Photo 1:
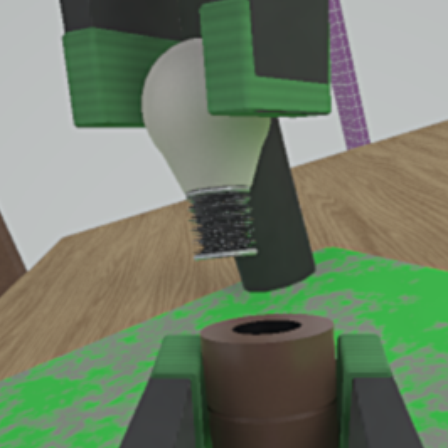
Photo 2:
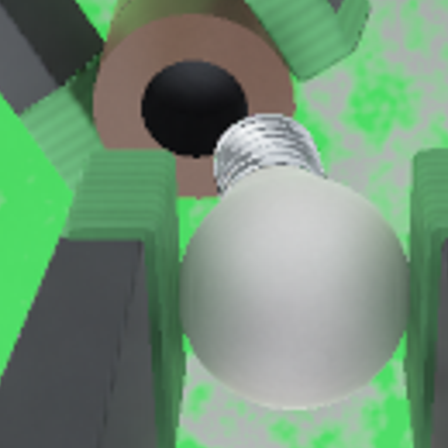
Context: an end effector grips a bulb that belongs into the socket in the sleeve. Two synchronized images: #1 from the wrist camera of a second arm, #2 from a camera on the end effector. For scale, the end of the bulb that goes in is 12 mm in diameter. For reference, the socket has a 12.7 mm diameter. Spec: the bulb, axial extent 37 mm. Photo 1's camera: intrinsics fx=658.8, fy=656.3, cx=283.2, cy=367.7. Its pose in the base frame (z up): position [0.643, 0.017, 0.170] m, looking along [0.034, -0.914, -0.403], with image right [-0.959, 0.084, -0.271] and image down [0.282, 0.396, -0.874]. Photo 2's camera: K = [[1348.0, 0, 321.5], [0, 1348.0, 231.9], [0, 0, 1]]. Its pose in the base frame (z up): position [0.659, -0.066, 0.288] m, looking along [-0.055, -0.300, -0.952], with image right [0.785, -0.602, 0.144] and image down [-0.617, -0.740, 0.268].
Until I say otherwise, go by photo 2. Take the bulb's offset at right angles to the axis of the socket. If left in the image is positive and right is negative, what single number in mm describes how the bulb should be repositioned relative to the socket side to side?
+8.2 mm
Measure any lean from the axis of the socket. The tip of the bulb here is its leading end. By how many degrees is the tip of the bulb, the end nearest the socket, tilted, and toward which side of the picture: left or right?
6° to the left
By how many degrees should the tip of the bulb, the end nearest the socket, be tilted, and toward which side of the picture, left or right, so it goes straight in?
6° to the right
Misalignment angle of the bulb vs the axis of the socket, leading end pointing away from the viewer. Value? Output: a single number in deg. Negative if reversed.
-3
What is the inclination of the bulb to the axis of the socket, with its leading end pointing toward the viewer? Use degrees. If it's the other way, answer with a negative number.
3
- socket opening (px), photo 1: [266, 326]
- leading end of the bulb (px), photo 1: [225, 257]
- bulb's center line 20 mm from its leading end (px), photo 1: [211, 143]
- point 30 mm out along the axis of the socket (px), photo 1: [254, 152]
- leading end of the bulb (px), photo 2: [265, 157]
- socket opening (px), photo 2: [194, 109]
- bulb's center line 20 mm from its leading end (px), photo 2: [287, 258]
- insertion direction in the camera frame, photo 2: [-0.05, -0.49, 0.87]
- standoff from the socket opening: 12.3 mm
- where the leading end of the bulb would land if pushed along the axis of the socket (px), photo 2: [264, 111]
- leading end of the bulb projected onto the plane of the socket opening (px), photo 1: [231, 323]
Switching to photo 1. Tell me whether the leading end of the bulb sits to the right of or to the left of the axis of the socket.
left
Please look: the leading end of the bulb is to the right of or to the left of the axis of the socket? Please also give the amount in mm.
6.4 mm left
